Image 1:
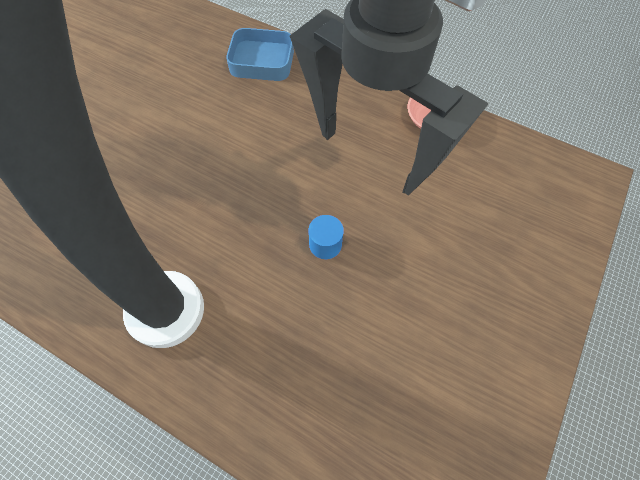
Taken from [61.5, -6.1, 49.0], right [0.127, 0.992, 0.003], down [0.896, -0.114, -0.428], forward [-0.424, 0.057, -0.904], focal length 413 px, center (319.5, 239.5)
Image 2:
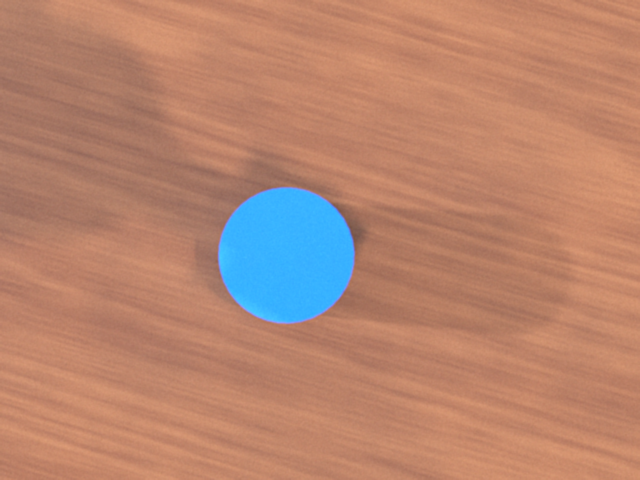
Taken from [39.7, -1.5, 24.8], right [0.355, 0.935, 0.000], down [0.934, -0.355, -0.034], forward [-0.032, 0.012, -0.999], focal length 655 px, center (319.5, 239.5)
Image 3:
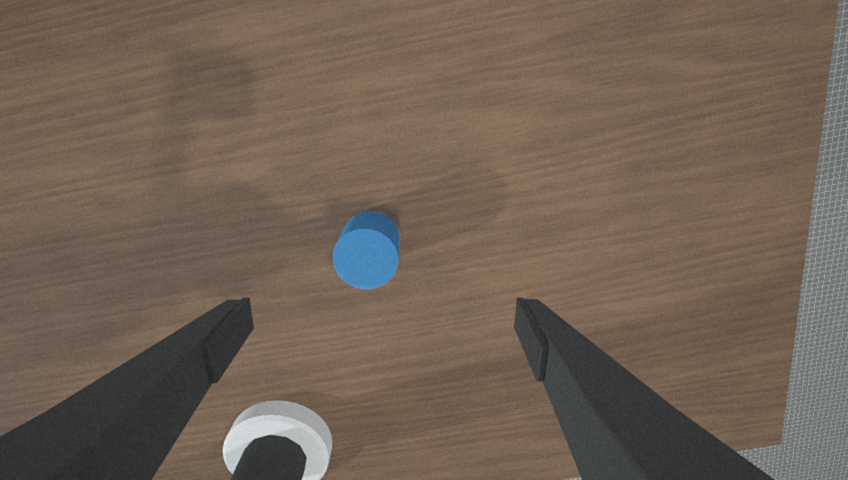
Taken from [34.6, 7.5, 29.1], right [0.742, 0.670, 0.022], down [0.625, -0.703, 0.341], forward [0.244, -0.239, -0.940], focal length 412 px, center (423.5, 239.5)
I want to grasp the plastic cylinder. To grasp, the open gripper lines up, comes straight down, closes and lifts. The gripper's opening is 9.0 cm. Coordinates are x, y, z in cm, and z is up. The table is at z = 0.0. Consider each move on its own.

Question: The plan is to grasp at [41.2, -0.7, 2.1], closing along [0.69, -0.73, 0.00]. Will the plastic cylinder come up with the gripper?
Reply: No.

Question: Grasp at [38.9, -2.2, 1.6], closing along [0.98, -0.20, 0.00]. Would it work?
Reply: Yes.

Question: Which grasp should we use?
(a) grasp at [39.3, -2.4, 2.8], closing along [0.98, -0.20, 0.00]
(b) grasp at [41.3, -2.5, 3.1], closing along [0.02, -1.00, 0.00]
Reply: (a)

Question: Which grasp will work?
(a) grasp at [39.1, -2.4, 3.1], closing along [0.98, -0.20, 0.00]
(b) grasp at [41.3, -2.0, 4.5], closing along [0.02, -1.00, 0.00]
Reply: (a)
